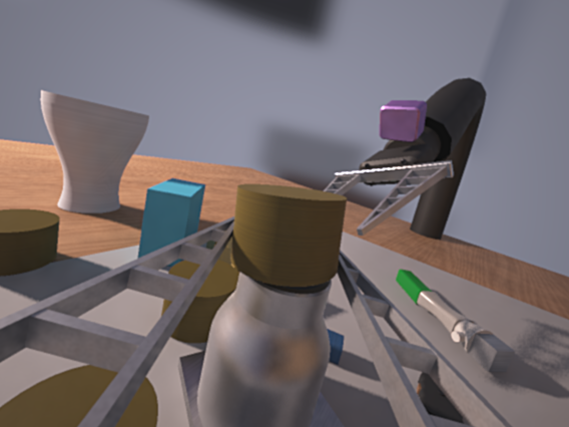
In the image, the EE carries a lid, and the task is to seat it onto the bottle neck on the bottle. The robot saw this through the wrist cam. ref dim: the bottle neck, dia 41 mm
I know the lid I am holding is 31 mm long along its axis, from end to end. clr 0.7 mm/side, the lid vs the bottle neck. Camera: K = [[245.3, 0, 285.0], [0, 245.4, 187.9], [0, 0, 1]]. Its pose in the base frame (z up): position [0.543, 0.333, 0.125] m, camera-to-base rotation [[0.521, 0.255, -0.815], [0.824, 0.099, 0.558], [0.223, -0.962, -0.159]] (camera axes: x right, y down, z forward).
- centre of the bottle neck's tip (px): (287, 267)
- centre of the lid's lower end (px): (284, 260)
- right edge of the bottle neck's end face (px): (330, 278)
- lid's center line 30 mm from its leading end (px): (291, 194)
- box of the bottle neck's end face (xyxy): [244, 247, 330, 293]
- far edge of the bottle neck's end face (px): (291, 250)
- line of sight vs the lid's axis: 68.5°
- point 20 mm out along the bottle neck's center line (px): (297, 225)
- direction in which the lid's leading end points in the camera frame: [-0.11, 0.99, 0.09]
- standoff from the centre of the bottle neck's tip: 3 mm
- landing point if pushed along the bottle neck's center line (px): (282, 267)

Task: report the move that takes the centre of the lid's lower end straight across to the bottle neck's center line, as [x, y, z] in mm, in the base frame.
[0.2, 2.6, 0.0]

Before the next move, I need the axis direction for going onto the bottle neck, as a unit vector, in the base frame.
[0.00, 0.00, -1.00]

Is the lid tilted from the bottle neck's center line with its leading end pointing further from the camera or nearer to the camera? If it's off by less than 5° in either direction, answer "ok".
ok

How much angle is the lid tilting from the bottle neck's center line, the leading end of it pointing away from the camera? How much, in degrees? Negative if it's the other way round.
-3.4

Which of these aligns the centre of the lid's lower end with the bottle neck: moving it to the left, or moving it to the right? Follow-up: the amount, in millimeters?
right, 2 mm

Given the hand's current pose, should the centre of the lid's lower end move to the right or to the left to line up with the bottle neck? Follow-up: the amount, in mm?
right, 2 mm

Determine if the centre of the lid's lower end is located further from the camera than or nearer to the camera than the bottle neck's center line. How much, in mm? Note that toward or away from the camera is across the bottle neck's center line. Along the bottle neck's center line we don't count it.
nearer, 1 mm

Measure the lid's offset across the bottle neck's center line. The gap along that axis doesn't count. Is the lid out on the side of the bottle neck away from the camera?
No

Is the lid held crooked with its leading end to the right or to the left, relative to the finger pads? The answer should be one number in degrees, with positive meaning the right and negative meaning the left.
11.0

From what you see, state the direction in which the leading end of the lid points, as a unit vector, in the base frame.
[0.12, 0.06, -0.99]
